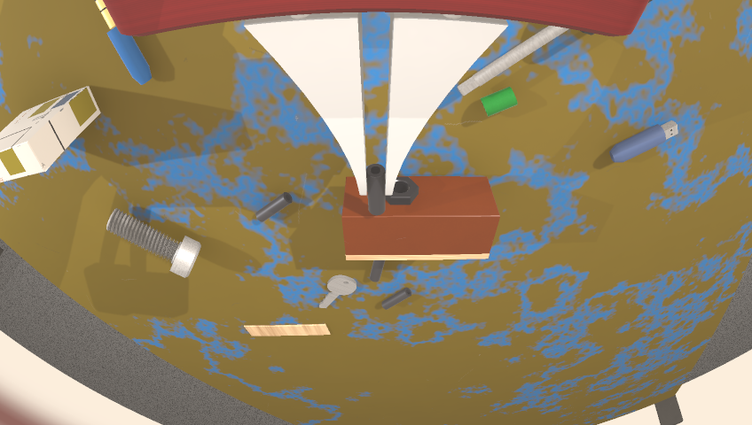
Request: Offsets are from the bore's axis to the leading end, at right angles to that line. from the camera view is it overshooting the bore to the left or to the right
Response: to the left
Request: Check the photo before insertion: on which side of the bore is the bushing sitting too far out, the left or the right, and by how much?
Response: The left, 11.9 mm
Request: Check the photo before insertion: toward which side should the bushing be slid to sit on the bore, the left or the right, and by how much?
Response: The right, 11.9 mm
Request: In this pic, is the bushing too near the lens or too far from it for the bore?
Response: Too near
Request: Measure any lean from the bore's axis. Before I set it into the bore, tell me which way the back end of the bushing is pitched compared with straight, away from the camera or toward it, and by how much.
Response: Toward the camera by 11.0°
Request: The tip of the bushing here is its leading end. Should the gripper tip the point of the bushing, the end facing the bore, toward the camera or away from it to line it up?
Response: Toward the camera
